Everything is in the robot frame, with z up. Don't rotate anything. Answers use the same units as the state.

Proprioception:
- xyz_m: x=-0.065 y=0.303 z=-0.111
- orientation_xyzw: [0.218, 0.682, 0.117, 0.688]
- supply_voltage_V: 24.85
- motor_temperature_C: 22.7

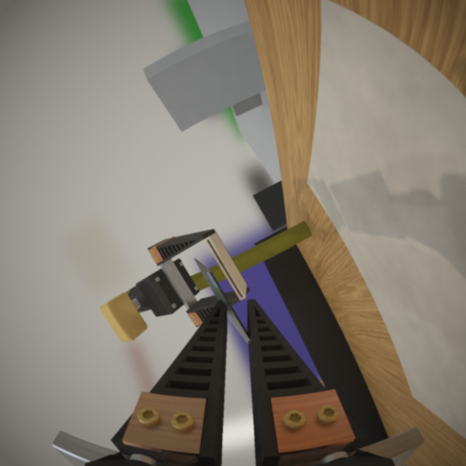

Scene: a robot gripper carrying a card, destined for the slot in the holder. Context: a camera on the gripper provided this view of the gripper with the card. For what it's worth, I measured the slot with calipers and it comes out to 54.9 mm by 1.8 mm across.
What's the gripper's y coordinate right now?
0.303 m
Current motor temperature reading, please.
22.7 C
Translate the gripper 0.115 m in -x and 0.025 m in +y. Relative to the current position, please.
x=-0.115 y=0.025 z=0.000
